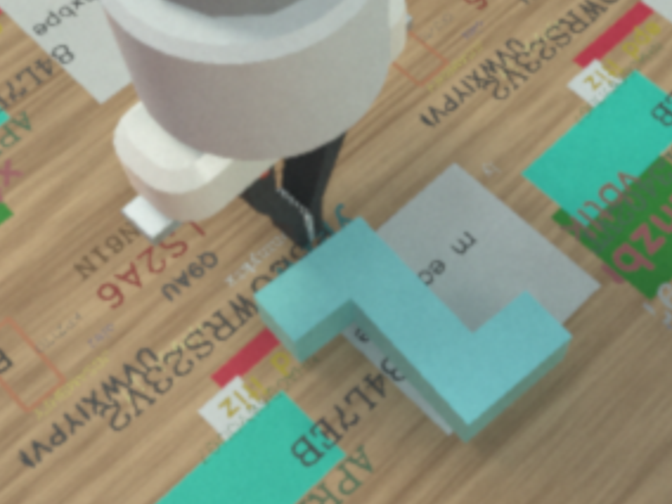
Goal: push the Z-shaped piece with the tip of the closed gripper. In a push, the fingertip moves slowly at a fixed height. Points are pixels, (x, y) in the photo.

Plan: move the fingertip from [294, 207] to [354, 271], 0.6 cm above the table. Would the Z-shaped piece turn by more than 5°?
No
